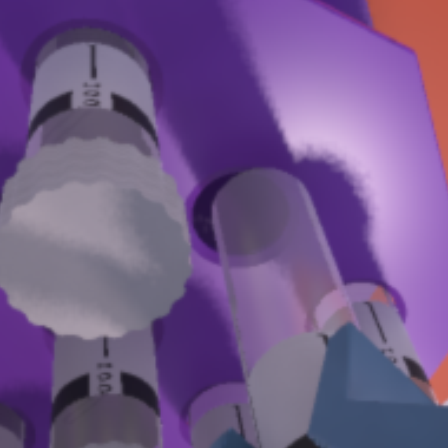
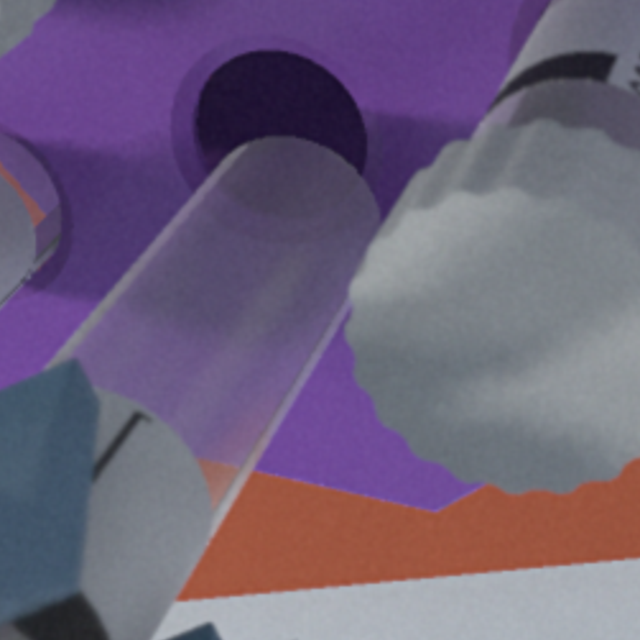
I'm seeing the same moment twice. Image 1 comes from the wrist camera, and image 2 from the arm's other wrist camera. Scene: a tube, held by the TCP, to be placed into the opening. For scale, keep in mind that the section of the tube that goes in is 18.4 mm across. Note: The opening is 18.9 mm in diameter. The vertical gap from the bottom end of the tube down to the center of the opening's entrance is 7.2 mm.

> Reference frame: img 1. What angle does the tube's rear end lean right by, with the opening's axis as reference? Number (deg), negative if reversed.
0.0
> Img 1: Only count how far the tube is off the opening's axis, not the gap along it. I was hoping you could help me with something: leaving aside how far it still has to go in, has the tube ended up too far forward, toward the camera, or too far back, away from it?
forward
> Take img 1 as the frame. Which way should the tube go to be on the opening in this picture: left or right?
left
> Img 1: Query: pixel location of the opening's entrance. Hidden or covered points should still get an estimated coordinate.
[242, 218]
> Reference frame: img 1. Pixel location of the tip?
[261, 210]
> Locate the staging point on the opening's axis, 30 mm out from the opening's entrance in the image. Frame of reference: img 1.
[265, 308]
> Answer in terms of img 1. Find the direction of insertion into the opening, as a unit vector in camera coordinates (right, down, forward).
[-0.28, -0.58, 0.76]
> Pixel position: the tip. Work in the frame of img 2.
[294, 219]
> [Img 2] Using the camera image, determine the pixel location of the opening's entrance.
[274, 142]
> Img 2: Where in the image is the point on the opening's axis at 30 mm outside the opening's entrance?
[168, 272]
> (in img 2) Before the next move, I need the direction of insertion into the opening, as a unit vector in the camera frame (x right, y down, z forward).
[0.35, -0.47, 0.81]
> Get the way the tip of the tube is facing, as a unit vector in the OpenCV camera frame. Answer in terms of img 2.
[0.35, -0.47, 0.81]
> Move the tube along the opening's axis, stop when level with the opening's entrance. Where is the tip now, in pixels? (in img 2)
[315, 190]
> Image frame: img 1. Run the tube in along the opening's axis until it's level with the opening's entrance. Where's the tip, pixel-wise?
[256, 191]
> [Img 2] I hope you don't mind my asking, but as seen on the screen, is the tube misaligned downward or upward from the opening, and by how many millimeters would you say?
Downward, 4.6 mm
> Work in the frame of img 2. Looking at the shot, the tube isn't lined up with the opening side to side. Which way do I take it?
Left
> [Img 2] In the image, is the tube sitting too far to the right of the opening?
Yes
